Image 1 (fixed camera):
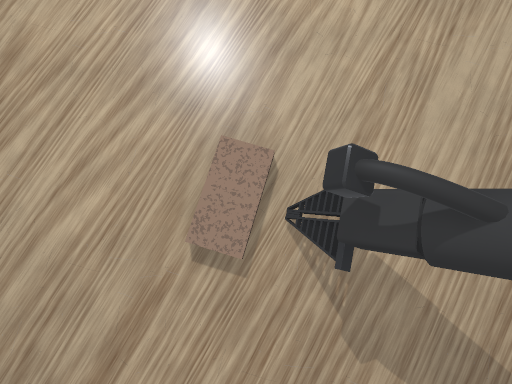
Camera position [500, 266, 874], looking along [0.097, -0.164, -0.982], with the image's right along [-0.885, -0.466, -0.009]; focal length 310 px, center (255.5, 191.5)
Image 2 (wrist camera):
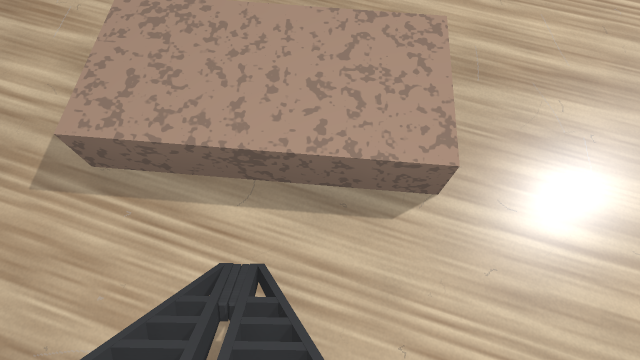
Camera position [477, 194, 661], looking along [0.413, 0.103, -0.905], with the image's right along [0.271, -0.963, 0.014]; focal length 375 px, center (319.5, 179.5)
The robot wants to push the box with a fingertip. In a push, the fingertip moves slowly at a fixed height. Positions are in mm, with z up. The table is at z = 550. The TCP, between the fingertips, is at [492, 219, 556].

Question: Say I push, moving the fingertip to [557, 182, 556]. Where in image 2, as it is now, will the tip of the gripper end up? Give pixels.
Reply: [413, 114]

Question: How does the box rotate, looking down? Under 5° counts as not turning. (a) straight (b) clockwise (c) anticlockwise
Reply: c

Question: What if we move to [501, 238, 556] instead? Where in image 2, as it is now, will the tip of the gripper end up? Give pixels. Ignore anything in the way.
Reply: [190, 222]
